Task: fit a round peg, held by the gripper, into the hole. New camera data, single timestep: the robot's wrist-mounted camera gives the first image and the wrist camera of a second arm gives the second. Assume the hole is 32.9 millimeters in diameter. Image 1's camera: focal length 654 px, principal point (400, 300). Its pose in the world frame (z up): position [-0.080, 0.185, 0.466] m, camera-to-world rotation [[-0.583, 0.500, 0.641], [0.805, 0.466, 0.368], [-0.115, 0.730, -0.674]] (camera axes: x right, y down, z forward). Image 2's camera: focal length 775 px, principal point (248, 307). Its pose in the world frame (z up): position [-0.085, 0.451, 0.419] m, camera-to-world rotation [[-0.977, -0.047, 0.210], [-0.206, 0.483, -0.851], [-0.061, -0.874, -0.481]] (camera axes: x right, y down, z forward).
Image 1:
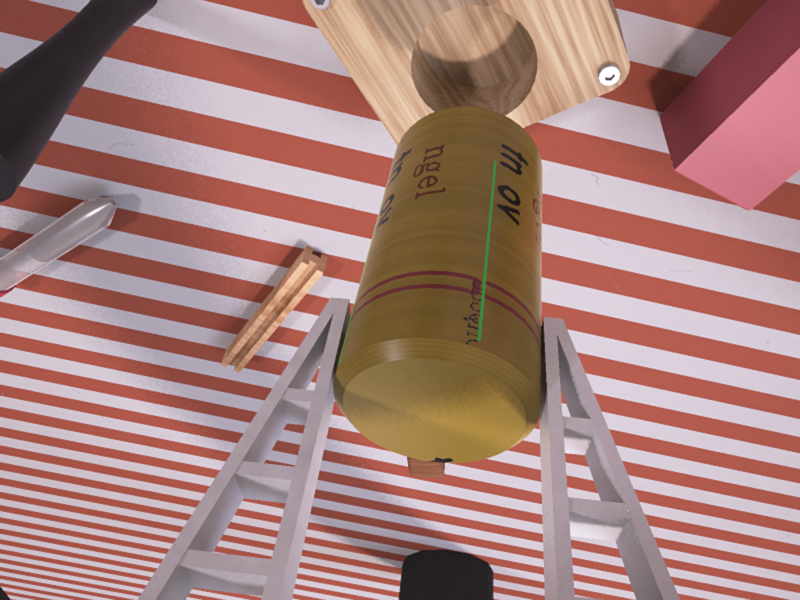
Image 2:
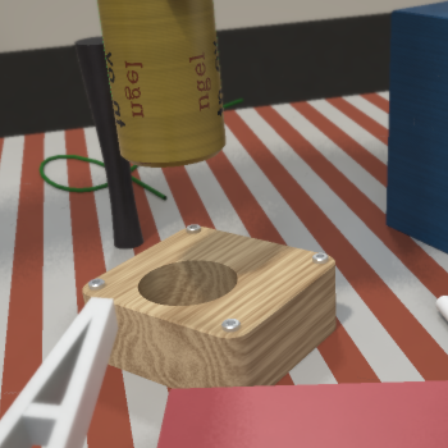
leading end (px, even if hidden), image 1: (467, 167)
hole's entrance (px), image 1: (473, 68)
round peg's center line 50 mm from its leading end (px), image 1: (442, 346)
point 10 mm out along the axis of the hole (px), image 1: (471, 88)
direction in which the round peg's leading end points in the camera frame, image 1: [0.15, -0.73, 0.67]
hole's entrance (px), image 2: (187, 281)
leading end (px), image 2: (174, 153)
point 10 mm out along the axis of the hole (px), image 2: (184, 254)
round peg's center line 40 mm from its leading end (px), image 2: (156, 12)
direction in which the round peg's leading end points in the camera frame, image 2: [0.08, 0.89, 0.45]
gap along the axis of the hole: 44 mm
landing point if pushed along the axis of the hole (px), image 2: (188, 282)
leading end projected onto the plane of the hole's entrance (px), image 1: (474, 68)

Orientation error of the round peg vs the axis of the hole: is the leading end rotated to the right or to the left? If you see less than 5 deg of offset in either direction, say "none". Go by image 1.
none

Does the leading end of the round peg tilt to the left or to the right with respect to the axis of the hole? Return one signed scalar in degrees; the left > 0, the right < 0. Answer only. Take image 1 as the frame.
-2.1

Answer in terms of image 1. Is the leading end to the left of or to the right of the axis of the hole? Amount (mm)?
0 mm

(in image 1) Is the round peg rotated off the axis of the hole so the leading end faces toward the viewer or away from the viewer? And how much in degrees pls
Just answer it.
0.0 deg
